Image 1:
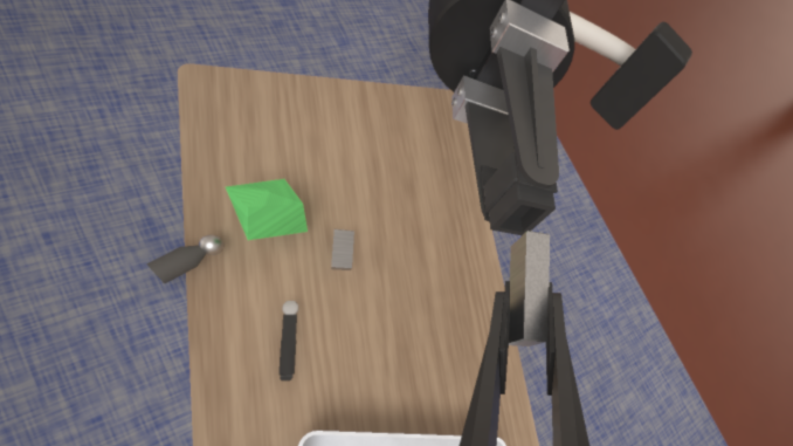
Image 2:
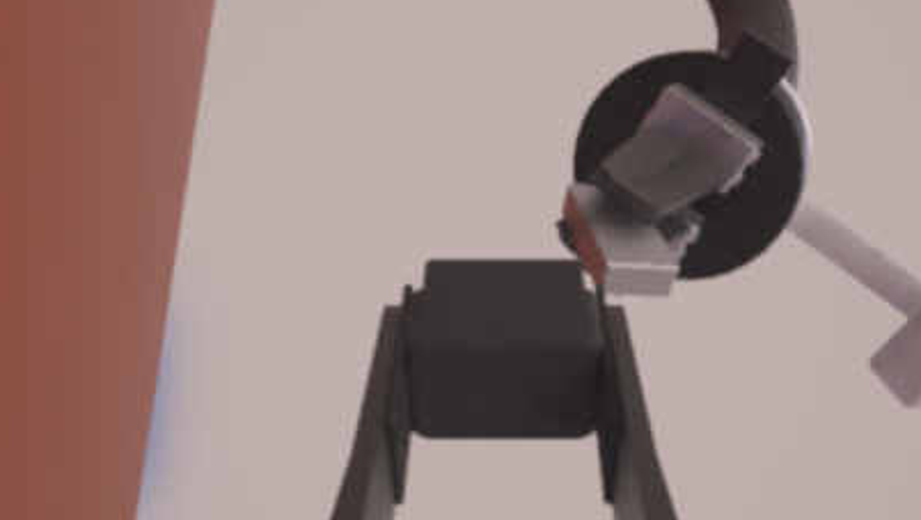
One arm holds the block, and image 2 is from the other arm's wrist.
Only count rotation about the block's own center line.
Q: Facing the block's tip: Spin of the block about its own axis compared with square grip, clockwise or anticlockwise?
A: anticlockwise
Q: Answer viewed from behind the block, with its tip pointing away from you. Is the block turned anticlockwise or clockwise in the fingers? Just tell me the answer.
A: clockwise
